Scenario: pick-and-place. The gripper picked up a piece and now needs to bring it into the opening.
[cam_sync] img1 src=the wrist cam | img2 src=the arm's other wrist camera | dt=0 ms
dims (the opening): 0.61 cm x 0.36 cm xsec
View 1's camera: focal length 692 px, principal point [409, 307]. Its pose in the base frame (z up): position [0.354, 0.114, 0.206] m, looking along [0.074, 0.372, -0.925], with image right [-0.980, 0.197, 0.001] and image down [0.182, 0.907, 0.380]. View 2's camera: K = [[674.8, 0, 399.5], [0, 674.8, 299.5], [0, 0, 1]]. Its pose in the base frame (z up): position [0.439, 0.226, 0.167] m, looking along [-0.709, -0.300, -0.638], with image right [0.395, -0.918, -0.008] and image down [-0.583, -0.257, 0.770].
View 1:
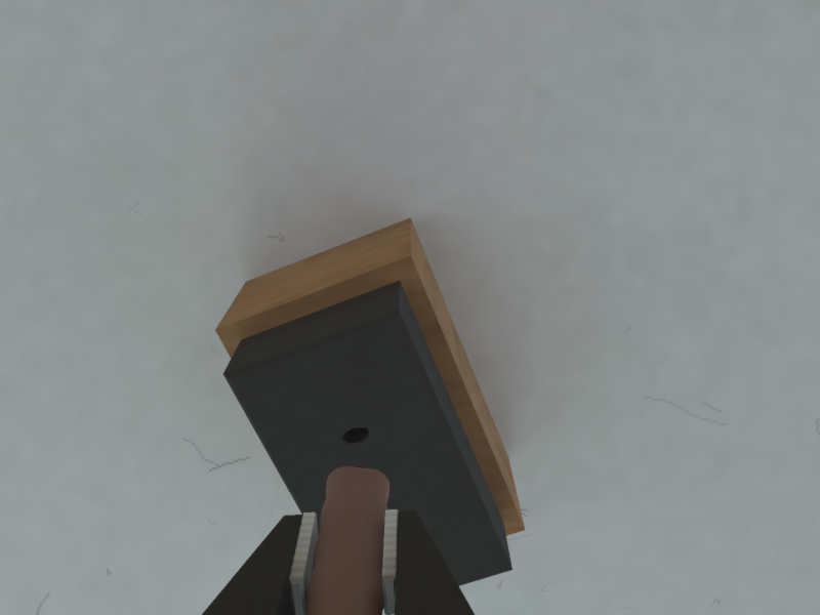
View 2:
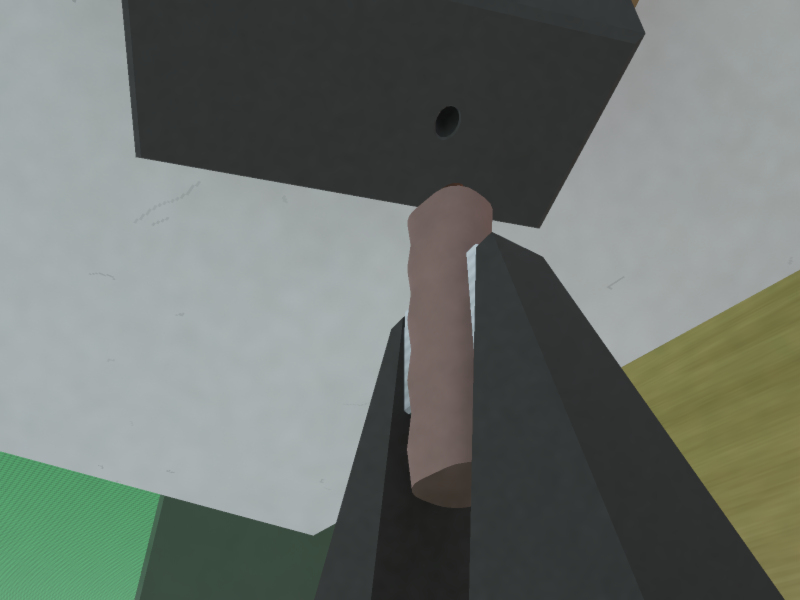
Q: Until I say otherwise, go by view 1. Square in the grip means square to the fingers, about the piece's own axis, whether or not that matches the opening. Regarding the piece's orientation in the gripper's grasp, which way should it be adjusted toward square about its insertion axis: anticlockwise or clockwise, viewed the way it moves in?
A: Anticlockwise

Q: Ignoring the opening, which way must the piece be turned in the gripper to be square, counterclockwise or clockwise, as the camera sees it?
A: It must be turned counterclockwise in the gripper.

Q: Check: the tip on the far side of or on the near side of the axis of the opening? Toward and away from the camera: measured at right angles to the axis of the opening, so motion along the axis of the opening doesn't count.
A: near side

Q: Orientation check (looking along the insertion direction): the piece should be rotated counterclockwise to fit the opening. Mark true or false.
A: True

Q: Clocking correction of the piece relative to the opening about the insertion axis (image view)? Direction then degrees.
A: CCW 28 deg

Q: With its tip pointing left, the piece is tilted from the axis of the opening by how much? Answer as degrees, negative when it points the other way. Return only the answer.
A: 0

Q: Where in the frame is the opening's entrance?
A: [355, 435]

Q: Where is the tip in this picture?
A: [359, 473]

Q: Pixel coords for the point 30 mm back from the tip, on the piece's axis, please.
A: [347, 586]

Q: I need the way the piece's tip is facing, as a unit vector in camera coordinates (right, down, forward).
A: [0.00, -0.38, 0.93]

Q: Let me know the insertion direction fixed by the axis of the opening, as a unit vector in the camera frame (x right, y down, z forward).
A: [0.00, -0.38, 0.93]

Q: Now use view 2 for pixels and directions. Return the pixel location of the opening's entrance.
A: [447, 123]

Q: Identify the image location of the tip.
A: [448, 194]

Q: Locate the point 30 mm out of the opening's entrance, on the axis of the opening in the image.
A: [455, 259]

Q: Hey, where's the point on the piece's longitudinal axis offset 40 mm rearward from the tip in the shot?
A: [461, 435]

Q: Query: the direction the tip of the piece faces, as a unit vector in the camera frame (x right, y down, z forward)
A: [0.01, -0.77, 0.64]

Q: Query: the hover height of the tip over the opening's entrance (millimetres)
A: 14.9 mm

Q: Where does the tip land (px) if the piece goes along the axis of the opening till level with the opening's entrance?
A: [444, 133]

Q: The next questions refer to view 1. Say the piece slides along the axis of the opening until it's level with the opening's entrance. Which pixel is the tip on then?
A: [364, 432]

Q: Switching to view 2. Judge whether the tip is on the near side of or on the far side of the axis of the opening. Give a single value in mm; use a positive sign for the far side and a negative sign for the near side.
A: 2.0

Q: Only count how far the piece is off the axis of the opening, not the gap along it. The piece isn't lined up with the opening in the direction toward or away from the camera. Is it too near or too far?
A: Too far
